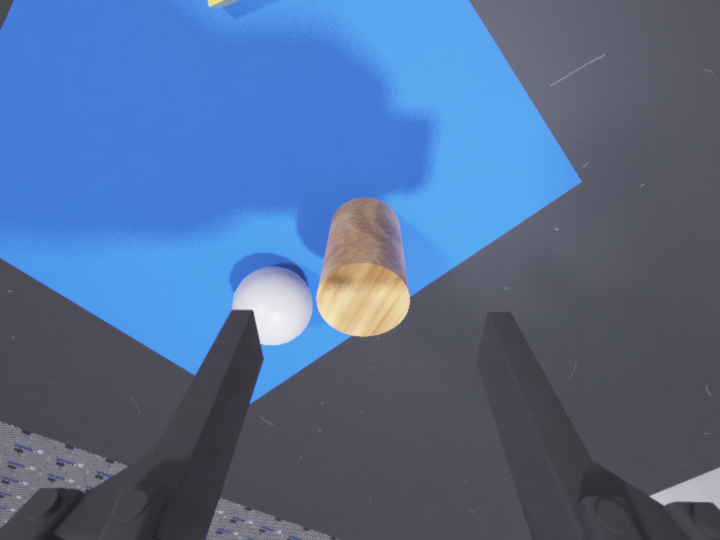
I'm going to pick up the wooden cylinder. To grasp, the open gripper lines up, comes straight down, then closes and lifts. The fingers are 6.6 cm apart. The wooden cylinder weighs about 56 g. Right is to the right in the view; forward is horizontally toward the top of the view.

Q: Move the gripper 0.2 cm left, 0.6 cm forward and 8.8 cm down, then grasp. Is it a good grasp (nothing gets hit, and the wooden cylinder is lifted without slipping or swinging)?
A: No

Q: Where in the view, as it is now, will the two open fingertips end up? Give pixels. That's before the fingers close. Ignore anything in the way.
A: [297, 201] and [434, 201]

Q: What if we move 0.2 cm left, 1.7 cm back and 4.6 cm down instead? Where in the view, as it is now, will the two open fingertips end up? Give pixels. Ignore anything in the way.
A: [286, 289] and [441, 291]

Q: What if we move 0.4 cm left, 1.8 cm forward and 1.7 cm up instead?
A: [210, 329] and [495, 332]

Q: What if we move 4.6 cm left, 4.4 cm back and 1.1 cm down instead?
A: [165, 398] and [335, 400]

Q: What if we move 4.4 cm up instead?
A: [204, 488] and [536, 495]

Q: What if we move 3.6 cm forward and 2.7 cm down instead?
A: [263, 189] and [480, 189]
